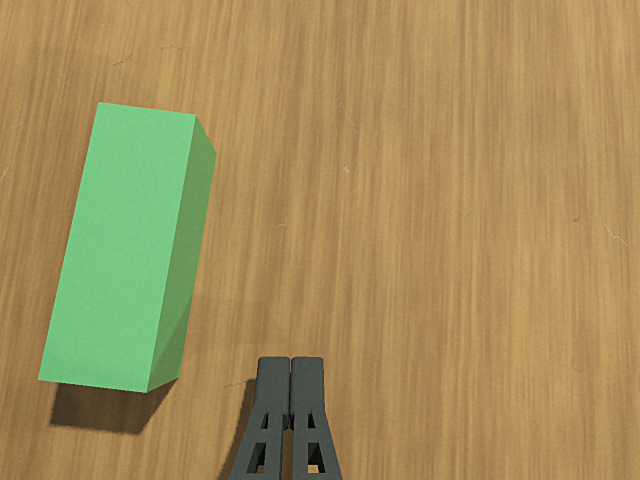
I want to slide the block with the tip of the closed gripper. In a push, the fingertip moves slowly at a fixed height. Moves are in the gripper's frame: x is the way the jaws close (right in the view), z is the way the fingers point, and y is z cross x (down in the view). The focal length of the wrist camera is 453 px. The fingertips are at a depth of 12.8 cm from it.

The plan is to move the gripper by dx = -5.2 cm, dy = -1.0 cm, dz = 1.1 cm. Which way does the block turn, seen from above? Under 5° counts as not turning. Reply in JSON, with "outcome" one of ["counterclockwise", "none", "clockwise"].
{"outcome": "clockwise"}

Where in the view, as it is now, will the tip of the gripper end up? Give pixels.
(106, 308)

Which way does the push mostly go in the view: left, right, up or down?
left

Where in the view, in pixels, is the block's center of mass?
(141, 248)

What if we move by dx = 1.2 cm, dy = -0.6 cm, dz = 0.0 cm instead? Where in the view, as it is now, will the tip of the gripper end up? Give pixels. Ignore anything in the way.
(335, 352)

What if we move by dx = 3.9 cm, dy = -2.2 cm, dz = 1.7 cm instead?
(427, 268)

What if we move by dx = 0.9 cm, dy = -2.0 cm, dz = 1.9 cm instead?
(324, 266)
